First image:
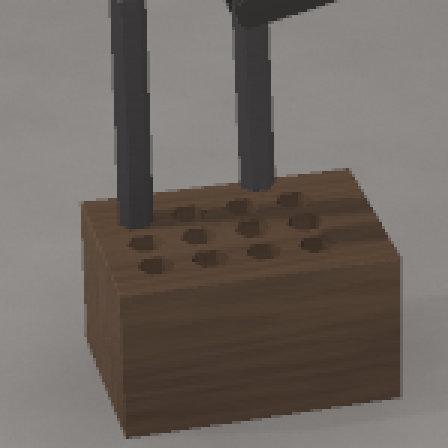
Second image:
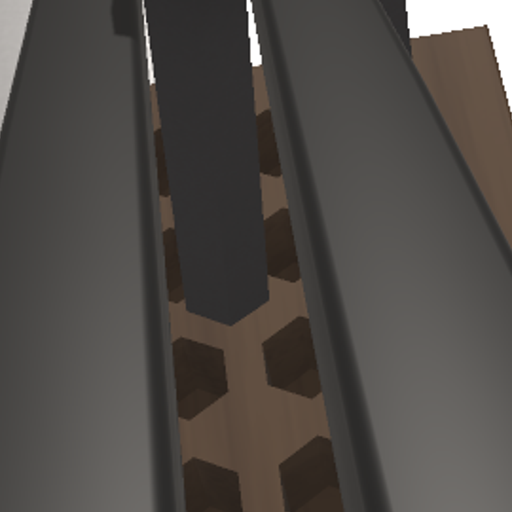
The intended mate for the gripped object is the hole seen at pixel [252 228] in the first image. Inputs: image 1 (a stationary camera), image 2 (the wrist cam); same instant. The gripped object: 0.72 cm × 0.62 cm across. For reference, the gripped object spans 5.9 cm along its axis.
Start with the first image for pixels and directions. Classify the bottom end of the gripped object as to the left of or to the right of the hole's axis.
right
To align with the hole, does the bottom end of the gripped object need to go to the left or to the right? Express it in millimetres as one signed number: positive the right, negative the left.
-1.1
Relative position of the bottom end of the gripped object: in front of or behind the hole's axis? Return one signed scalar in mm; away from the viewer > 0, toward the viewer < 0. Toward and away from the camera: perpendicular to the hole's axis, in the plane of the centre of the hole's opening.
-4.6
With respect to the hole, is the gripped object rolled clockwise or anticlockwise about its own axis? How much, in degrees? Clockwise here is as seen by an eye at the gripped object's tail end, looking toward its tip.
0.0°
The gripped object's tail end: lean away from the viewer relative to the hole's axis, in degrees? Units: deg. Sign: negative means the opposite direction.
4.8
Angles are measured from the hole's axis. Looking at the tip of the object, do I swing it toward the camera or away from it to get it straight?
Away
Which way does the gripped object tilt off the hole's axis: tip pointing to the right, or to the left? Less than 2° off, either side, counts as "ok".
ok
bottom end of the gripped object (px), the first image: (257, 186)
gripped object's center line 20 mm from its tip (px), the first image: (253, 92)
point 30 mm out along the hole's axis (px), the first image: (249, 94)
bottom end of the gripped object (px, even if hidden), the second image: (225, 288)
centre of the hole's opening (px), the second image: (305, 356)
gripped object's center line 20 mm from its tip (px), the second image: (208, 124)
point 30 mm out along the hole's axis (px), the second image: (256, 133)
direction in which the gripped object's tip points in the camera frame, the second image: [0.03, 0.67, 0.74]
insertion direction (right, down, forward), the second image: [0.12, 0.66, 0.74]
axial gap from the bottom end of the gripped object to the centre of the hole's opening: 11.9 mm
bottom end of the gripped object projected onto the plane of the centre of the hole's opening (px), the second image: (247, 367)
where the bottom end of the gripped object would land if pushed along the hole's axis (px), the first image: (258, 239)
